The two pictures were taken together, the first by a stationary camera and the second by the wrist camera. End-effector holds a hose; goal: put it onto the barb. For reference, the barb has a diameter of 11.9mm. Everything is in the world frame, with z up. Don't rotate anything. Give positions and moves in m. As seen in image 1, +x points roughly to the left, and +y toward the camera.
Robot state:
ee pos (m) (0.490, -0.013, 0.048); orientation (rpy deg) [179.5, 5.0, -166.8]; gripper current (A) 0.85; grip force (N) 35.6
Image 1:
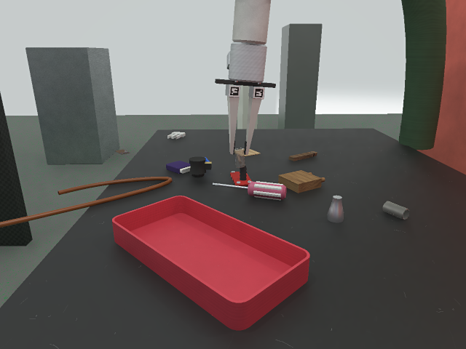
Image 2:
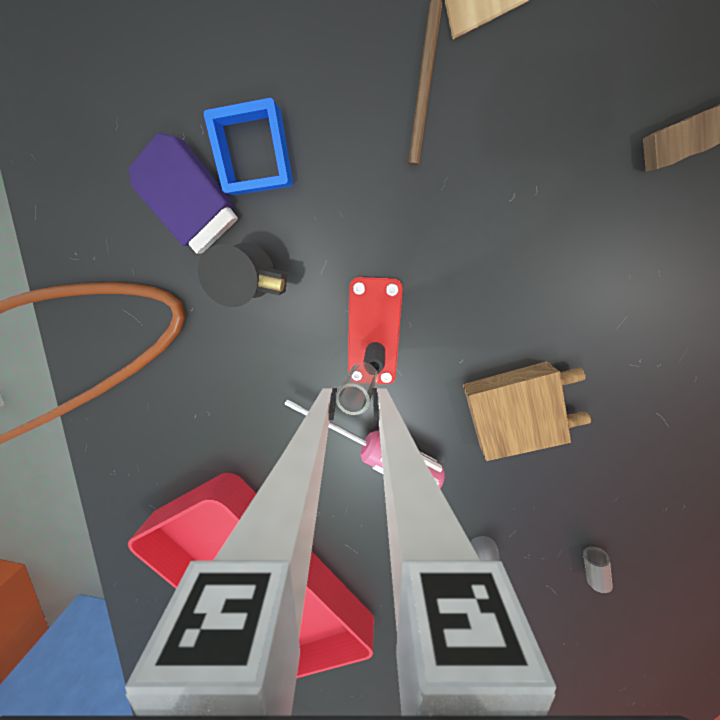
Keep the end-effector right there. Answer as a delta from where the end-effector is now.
(0.000, 0.000, 0.000)
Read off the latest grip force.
35.6 N
